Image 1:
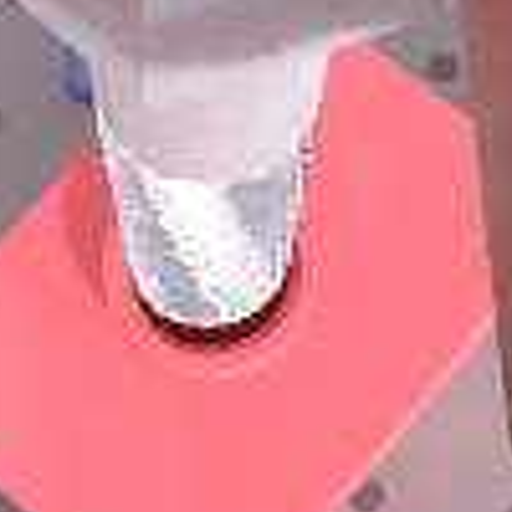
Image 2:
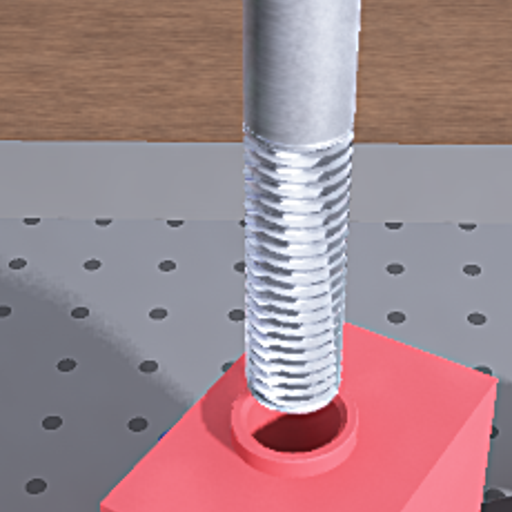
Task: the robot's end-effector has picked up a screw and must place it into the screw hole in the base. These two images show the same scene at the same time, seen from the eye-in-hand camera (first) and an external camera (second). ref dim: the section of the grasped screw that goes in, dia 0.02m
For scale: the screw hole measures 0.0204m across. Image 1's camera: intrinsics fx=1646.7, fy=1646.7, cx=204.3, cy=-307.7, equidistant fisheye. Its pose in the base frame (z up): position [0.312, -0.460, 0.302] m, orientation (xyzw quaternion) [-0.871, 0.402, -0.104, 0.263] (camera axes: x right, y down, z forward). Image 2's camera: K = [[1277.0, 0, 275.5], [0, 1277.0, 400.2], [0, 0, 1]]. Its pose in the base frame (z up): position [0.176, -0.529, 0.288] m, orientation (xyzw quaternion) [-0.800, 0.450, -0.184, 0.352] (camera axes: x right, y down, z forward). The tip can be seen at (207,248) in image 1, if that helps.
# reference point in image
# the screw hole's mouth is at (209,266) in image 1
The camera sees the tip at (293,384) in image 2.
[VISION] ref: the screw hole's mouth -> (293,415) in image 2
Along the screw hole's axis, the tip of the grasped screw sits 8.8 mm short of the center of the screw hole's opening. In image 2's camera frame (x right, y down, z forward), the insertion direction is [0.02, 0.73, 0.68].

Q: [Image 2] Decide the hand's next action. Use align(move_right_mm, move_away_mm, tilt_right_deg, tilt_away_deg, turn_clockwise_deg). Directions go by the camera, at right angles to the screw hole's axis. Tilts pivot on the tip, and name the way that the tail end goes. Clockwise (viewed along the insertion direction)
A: align(0.0, -0.2, -2, 0, 0)
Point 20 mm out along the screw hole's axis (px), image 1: (204,227)
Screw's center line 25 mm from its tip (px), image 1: (207,193)
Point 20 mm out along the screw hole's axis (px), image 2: (292,343)
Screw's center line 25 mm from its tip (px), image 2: (295,288)
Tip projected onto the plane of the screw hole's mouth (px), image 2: (293,414)
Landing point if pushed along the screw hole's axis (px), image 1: (209,264)
